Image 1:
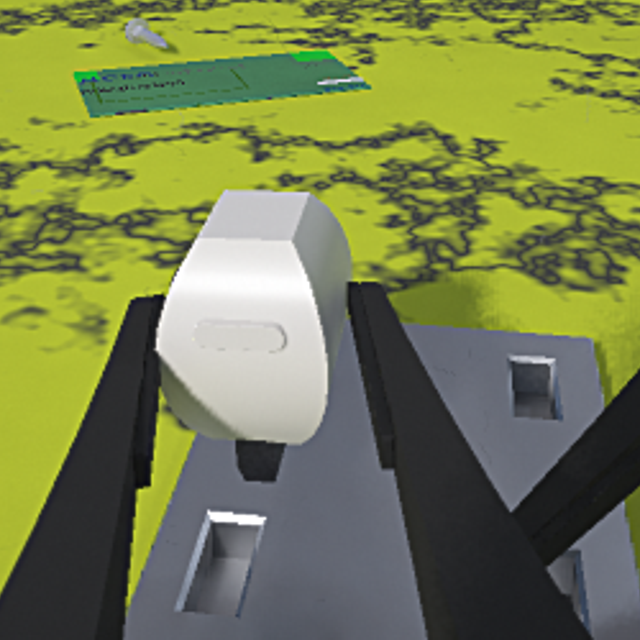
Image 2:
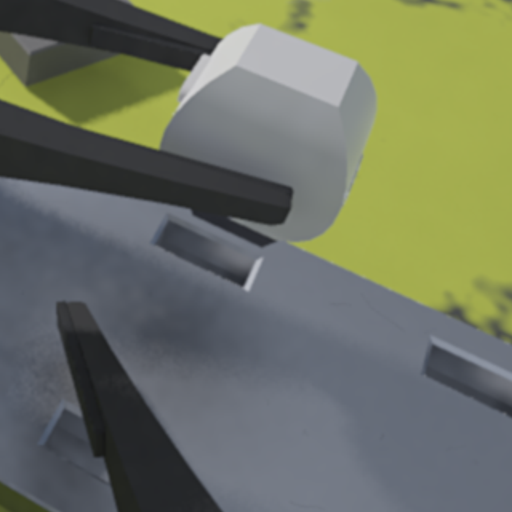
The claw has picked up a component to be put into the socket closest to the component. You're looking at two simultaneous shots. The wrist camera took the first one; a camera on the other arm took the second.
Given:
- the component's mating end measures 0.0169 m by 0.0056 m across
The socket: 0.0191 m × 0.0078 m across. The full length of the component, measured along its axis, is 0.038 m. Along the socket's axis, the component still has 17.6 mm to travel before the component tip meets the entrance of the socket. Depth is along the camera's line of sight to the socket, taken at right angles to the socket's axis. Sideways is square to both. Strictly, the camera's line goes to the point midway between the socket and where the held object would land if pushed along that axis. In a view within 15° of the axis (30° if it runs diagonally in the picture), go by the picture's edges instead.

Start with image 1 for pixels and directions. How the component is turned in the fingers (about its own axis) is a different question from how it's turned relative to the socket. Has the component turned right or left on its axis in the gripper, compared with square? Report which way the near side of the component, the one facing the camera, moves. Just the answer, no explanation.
Left
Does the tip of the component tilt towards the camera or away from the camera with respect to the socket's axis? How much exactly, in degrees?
0°
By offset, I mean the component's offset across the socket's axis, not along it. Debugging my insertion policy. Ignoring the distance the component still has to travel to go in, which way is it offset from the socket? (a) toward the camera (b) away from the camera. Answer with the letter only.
b
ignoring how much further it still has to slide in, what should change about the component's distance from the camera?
make it closer
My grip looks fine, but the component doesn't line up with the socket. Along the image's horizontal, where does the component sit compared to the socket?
To the right of it.
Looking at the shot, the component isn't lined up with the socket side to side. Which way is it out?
Right
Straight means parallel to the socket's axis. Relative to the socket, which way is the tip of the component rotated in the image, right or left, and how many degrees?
Right, 2 degrees
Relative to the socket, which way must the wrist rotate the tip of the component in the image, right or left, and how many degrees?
Left, 2 degrees
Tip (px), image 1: (268, 452)
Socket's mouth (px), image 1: (222, 561)
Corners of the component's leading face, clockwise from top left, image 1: (262, 425), (290, 427), (275, 482), (245, 480)
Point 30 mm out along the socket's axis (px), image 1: (219, 385)
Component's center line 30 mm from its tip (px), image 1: (259, 268)
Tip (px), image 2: (230, 223)
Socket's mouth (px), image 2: (206, 250)
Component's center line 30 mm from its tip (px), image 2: (280, 103)
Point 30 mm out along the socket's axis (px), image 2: (246, 149)
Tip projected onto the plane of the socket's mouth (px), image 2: (207, 280)
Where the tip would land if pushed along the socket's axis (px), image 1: (269, 553)
